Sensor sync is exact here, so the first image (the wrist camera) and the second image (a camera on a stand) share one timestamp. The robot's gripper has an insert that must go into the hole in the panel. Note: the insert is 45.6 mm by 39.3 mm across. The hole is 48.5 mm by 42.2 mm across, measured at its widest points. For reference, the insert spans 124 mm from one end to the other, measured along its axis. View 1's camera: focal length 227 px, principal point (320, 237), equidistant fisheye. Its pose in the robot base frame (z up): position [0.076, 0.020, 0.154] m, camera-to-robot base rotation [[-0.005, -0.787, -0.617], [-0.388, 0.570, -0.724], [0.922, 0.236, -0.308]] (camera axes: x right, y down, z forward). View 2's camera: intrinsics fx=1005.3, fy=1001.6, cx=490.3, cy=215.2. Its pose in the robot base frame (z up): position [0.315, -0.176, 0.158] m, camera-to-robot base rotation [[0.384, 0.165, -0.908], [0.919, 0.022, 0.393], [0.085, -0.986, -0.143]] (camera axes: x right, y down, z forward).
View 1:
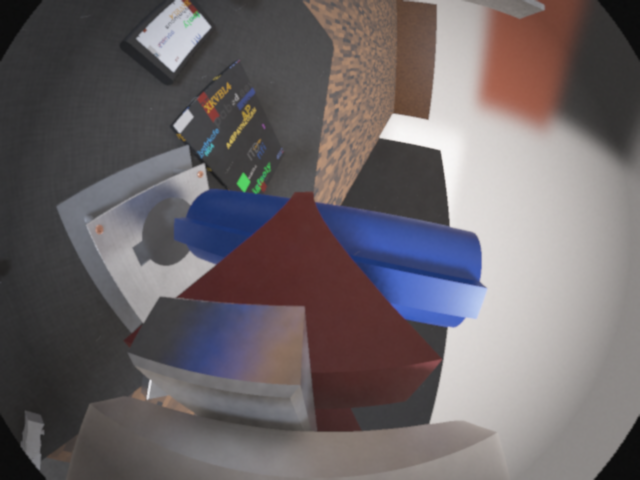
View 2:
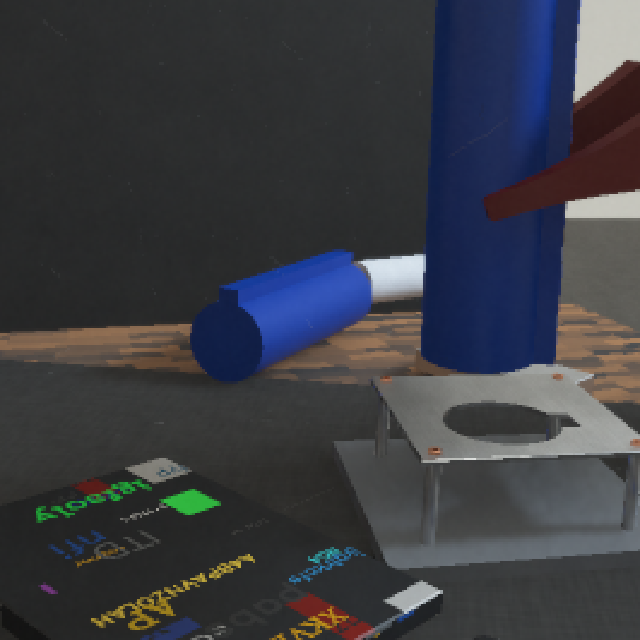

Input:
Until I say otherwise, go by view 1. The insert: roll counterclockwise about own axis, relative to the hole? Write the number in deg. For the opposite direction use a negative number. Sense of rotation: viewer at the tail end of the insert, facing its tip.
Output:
-25
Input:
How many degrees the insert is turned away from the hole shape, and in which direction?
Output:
25° clockwise
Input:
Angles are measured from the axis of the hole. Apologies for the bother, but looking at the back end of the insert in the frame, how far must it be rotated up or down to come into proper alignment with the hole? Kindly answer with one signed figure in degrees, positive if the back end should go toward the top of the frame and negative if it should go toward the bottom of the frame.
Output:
-3°
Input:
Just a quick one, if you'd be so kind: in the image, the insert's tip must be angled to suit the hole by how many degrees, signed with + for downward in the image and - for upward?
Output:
-3°
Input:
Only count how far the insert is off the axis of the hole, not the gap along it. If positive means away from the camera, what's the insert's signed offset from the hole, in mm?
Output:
+6 mm
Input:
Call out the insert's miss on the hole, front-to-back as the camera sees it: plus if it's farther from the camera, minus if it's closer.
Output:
+6 mm
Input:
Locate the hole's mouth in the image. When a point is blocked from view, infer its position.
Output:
(171, 232)
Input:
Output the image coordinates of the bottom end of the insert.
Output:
(211, 224)
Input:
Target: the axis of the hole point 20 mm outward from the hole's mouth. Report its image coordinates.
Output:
(190, 240)
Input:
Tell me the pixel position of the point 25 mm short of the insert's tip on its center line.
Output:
(246, 233)
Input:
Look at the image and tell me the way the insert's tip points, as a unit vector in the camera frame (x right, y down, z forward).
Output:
[-0.94, -0.19, 0.29]
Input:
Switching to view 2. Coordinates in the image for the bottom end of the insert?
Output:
(478, 353)
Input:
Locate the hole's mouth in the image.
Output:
(502, 422)
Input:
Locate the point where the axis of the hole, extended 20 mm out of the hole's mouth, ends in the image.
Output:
(507, 367)
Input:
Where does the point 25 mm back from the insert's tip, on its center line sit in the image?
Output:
(482, 282)
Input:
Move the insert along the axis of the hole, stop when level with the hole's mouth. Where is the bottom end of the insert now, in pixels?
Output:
(472, 427)
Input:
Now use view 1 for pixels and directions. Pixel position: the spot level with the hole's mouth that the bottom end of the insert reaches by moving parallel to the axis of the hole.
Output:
(184, 216)
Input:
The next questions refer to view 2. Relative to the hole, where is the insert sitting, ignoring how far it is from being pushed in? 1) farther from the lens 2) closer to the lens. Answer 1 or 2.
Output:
2
